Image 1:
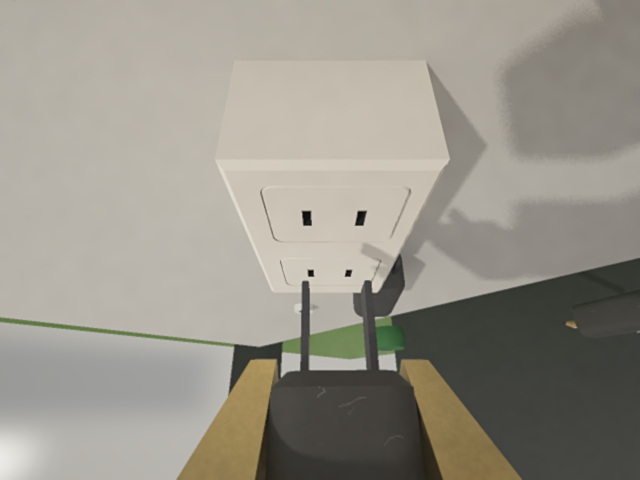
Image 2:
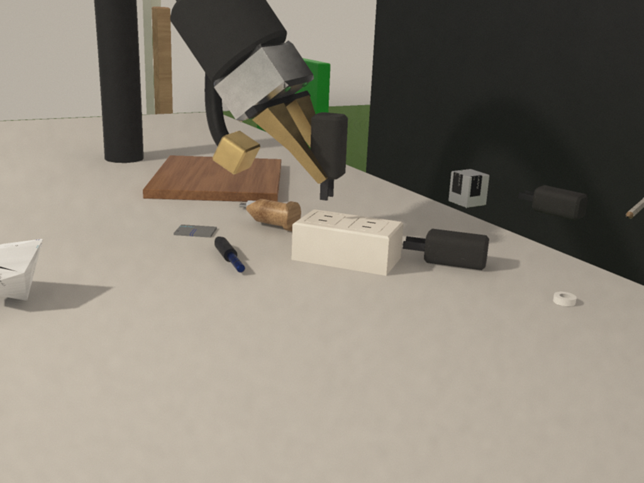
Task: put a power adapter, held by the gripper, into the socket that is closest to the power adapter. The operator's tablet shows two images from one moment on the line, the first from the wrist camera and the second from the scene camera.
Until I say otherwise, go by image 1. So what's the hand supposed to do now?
It's lined up and straight, so guide it straight in.
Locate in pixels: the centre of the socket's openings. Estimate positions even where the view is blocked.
[333, 218]
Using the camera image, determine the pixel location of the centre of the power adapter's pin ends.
[335, 284]
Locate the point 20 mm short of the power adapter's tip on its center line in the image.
[339, 388]
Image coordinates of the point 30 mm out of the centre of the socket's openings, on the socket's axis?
[336, 352]
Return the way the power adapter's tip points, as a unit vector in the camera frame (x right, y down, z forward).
[-0.01, -0.89, 0.46]
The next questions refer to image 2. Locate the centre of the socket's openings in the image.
[325, 218]
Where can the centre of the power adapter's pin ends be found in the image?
[326, 198]
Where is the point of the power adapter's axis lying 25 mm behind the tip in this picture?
[327, 167]
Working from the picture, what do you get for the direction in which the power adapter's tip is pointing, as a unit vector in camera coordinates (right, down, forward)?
[-0.04, 0.95, 0.31]
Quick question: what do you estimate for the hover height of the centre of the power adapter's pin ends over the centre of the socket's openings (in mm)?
16.4
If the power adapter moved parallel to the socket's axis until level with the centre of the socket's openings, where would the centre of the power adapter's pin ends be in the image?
[325, 218]
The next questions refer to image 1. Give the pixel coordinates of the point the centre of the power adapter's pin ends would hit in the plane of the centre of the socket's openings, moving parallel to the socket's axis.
[334, 218]
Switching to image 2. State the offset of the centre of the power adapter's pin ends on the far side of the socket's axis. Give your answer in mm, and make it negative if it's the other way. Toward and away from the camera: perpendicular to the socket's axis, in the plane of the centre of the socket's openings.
0.1
